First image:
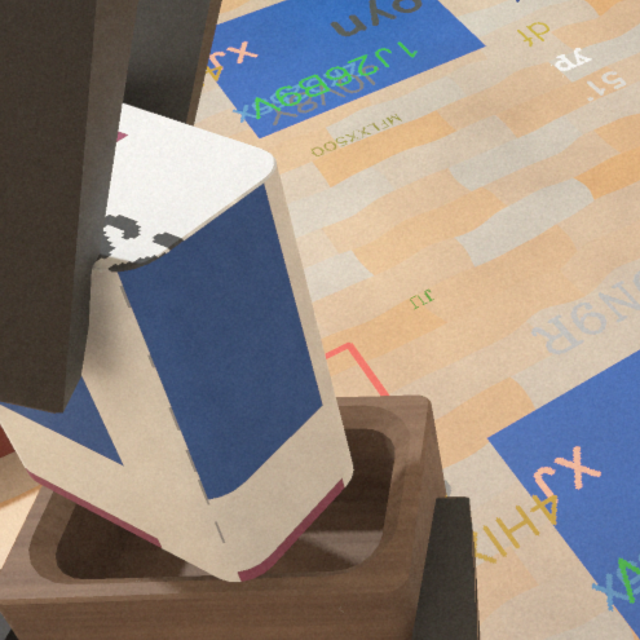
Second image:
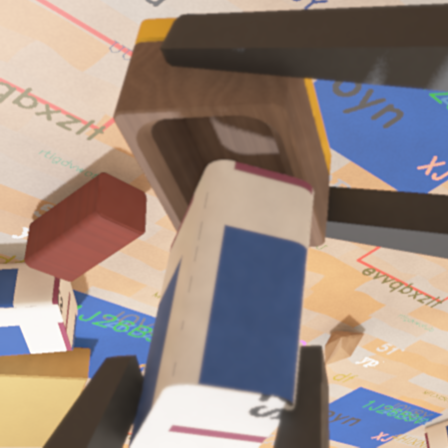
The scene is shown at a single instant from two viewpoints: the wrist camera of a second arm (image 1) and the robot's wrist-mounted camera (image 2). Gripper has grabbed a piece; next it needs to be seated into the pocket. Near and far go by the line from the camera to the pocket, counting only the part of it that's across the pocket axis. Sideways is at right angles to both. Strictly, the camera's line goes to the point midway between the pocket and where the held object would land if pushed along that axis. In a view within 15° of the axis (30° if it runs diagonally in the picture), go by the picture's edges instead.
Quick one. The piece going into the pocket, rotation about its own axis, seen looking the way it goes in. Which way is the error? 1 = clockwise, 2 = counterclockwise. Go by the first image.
1

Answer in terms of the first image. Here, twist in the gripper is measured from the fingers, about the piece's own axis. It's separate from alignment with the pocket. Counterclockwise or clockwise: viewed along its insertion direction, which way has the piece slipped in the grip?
It has slipped clockwise in the grip.

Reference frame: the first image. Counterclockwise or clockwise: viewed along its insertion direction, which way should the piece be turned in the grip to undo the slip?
It should be turned counterclockwise in the grip.

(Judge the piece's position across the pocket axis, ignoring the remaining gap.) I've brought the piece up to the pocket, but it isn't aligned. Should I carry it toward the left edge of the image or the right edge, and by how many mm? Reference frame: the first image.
The right edge, 2.9 mm

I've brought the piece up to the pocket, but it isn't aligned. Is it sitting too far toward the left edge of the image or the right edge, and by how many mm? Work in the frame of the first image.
The left edge, 2.9 mm
